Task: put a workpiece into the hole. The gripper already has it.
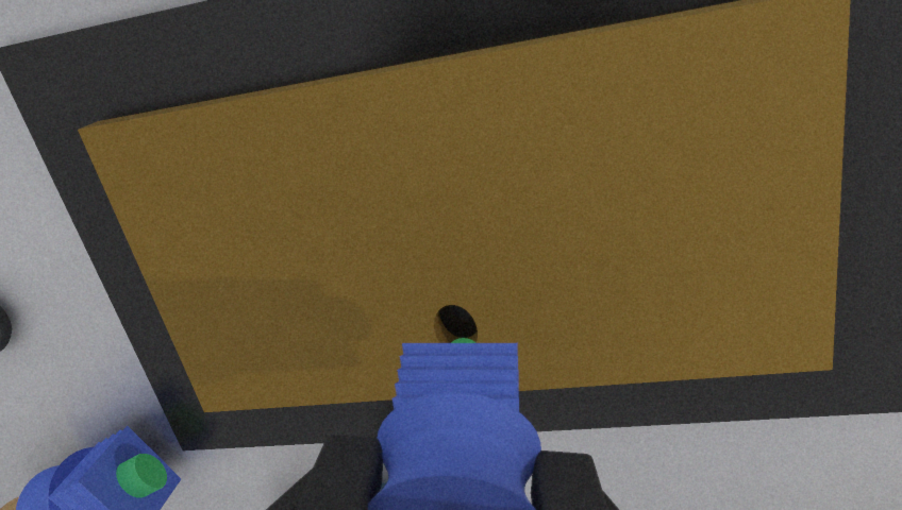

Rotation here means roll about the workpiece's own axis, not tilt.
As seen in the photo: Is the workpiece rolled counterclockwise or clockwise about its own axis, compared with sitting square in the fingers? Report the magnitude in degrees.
counterclockwise, 5.9°
